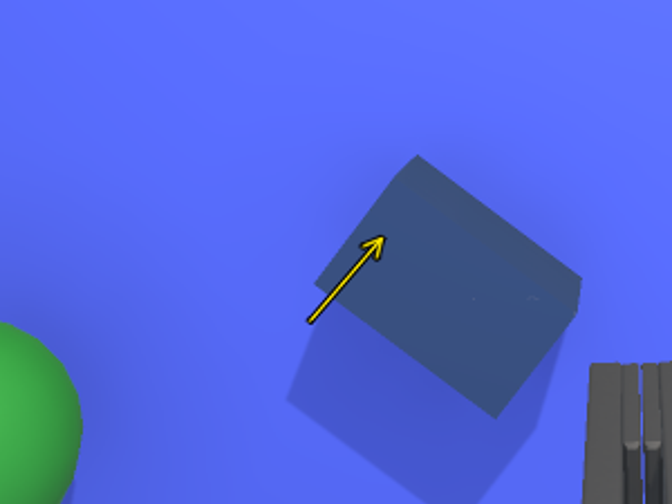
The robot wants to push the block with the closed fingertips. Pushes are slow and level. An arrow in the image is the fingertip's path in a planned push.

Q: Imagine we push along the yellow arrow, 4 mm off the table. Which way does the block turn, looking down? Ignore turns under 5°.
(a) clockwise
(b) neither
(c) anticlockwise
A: a
